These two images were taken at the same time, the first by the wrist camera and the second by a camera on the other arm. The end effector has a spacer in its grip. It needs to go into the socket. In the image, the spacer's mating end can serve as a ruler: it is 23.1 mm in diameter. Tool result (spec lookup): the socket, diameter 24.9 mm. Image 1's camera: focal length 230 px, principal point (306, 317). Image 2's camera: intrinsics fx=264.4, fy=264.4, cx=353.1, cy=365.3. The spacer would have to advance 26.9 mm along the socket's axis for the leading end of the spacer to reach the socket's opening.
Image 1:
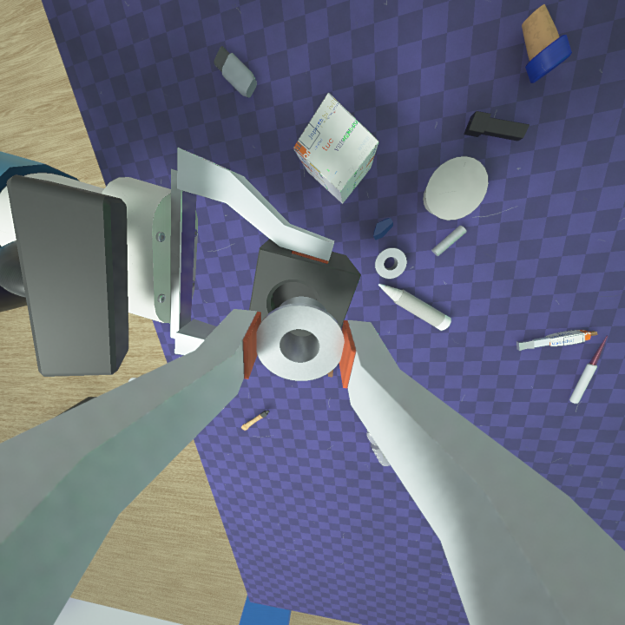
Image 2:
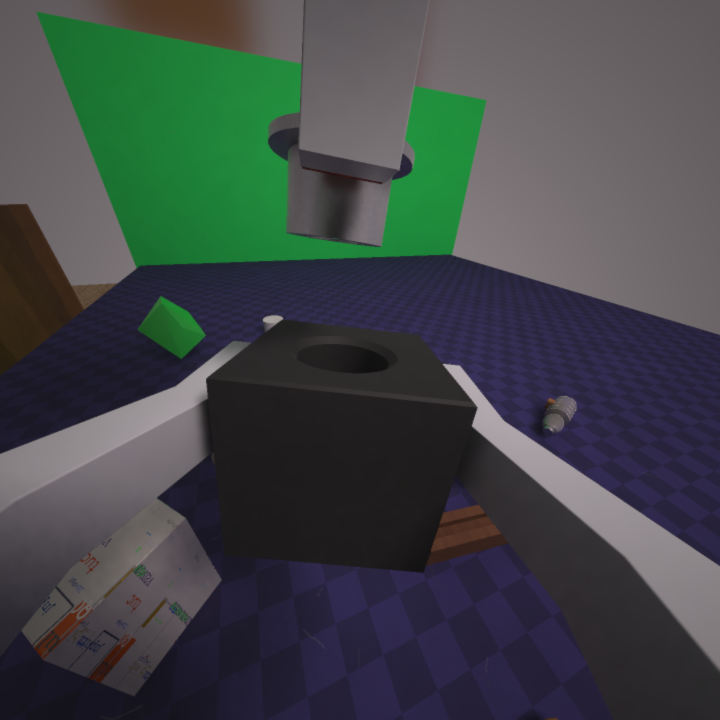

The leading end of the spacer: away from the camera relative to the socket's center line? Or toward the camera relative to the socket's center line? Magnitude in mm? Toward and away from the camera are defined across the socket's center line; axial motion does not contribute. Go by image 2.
Away, 4 mm
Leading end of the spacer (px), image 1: (301, 322)
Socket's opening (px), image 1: (293, 305)
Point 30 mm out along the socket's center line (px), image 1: (289, 334)
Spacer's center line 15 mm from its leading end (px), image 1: (300, 341)
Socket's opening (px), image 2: (344, 351)
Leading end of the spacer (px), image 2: (334, 240)
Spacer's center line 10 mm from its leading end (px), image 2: (339, 192)
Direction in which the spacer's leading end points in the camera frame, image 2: [-0.13, 0.91, 0.39]
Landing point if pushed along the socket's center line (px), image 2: (326, 344)
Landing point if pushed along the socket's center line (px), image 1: (303, 298)
